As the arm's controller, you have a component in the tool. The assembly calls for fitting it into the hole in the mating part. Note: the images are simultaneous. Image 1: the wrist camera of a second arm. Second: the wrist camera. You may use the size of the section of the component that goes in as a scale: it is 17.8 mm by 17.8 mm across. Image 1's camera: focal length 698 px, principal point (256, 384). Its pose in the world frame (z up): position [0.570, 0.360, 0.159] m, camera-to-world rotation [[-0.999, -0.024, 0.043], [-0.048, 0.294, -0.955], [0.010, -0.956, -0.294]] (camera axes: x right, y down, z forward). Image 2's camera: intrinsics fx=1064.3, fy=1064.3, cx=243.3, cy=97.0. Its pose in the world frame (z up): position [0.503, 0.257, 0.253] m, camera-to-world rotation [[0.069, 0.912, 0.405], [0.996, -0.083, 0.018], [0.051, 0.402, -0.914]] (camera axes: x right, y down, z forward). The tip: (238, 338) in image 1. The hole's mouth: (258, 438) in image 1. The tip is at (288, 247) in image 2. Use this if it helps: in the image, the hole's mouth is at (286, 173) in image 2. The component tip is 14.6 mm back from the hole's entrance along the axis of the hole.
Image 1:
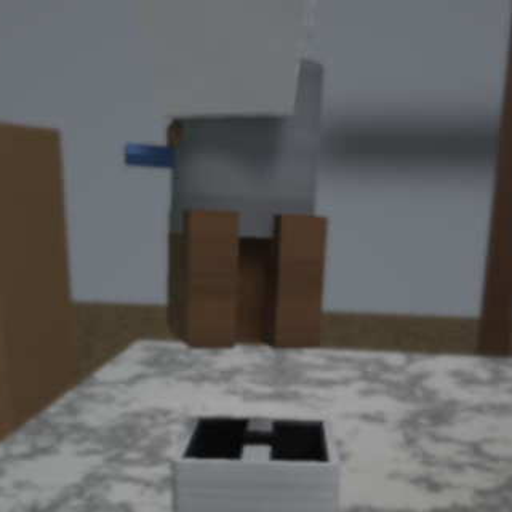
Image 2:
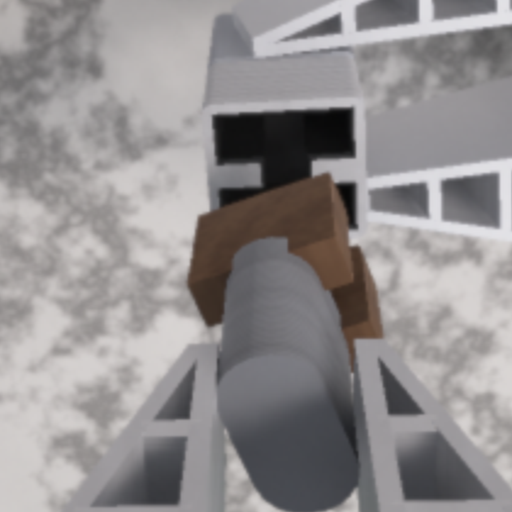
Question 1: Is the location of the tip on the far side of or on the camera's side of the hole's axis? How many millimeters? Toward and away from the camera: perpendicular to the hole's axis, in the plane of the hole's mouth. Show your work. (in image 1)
Image 1: tip at (238, 338), hole at (258, 438)
Image 2: tip at (288, 247), hole at (286, 173)
Let g be the gap along the axis, d the offset away from image 1's camera, and s the offset to the right in image 1
s ≈ -3.0 mm
In image 1 it looks 14.0 mm out along the axis: 0.95 g + 0.3 d = 14.0
In image 2 it looks -0.1 mm across the axis (right is positive): -1.0 d - 0.07 s = -0.1
Solving: g = 14.6 mm, d = 0.3 mm
Final answer: Far side, 0.3 mm
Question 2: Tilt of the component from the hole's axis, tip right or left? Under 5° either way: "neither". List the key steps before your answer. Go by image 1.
Tip at (238, 338)
20 mm back along its center line: (244, 192)
If it were straight, that would be at (239, 192)
The difference has a component of 5.1 px right
At about 7.38 px/mm, that's 5.1 / 7.38 = 0.7 mm
Its tail end leans asin(0.7 / 20) = 2° that way, so its tip points left
Final answer: neither
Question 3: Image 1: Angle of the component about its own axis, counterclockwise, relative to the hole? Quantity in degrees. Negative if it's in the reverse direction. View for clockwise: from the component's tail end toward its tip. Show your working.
Across its tip, its midline runs from (179, 338) to (295, 338)
Matched to the hole, that would run from (178, 335) to (298, 341)
So it's rolled about 18° counterclockwise
Final answer: 18
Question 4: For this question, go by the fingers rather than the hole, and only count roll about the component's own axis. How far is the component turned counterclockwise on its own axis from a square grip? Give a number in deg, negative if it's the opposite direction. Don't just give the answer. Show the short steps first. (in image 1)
Across its tip, its midline runs from (179, 338) to (295, 338)
Square in the fingers, that would run from (179, 335) to (298, 342)
So it's rolled about 20° counterclockwise
Final answer: 20
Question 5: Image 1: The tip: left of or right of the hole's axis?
Left
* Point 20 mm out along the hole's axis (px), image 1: (260, 300)
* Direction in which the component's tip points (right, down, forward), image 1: [-0.05, 0.98, 0.21]
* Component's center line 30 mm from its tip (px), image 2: (288, 395)
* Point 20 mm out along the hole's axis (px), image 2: (289, 250)
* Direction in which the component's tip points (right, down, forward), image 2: [0.04, -0.38, 0.92]
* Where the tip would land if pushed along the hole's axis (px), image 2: (286, 192)
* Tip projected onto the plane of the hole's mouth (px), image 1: (237, 437)
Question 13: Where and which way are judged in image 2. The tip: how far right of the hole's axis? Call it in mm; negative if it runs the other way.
-0.1
